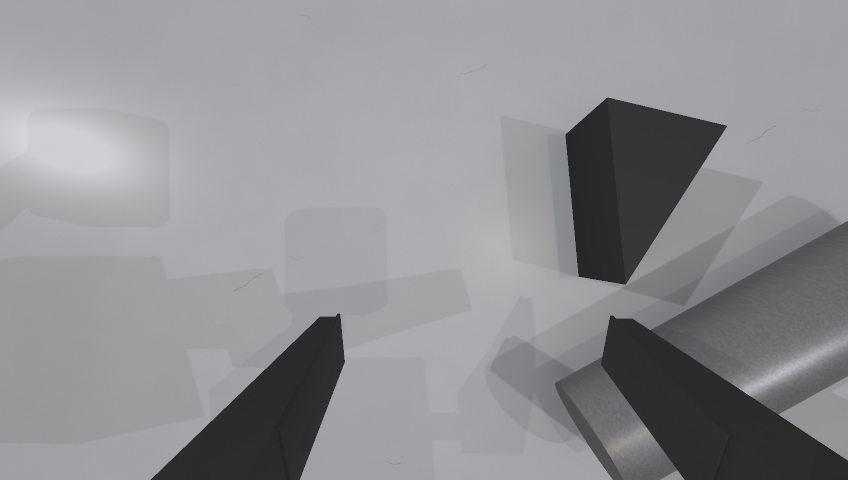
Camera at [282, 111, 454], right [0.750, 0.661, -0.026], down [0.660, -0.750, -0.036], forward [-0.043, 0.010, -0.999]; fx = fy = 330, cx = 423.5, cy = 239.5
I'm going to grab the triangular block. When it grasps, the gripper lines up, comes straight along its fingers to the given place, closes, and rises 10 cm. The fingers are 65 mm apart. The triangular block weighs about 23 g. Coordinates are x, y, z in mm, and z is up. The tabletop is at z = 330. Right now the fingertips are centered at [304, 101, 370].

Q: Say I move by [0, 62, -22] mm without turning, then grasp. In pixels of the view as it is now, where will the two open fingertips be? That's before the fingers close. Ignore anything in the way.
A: [490, 174] and [698, 173]

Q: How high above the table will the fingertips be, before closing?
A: 18 mm

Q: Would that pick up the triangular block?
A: Yes
